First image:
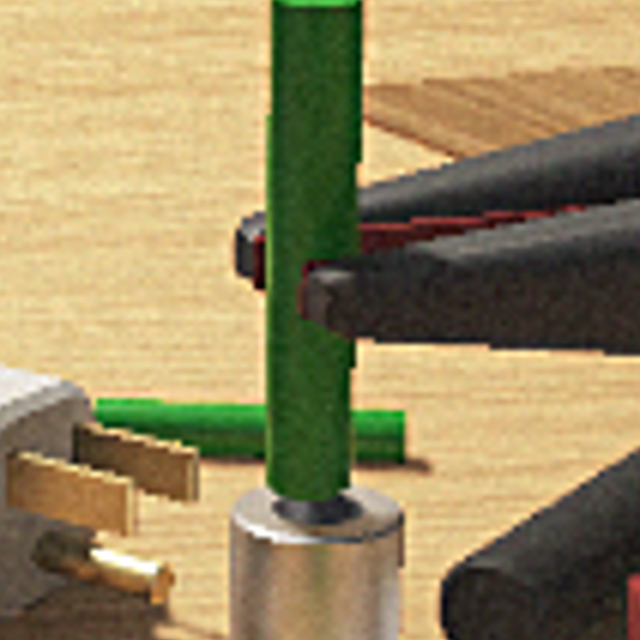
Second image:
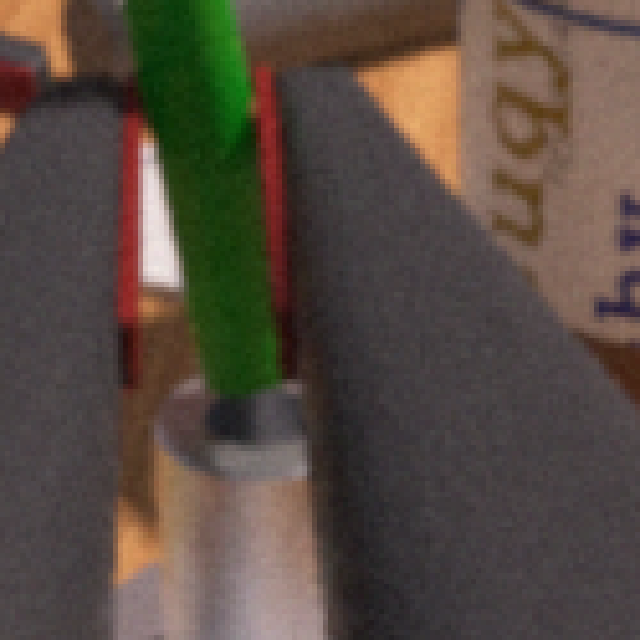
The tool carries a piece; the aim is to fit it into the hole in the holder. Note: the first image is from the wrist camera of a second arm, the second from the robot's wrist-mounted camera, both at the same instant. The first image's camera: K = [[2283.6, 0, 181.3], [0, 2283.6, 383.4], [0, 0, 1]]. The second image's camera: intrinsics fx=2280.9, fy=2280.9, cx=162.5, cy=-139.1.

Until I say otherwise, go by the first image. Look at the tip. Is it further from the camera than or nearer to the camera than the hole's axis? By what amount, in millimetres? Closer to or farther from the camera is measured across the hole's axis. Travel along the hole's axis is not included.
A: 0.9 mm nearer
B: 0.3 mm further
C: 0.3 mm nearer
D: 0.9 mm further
A

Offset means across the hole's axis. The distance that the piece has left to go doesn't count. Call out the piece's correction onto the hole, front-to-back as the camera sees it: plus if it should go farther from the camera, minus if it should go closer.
+0.9 mm

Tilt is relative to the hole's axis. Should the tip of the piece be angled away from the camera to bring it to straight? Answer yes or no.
no

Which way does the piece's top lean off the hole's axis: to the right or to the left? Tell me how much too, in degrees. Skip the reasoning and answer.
0.6 degrees left
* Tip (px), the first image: (307, 478)
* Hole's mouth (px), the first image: (318, 508)
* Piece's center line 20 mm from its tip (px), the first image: (311, 272)
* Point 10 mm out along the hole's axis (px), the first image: (321, 400)
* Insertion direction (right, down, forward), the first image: [-0.01, 0.95, 0.30]
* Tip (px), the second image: (253, 370)
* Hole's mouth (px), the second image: (259, 416)
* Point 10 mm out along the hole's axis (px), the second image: (255, 294)
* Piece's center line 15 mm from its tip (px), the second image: (213, 180)
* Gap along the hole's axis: 3.0 mm
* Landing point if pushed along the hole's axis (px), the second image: (254, 407)
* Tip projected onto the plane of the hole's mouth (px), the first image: (306, 511)
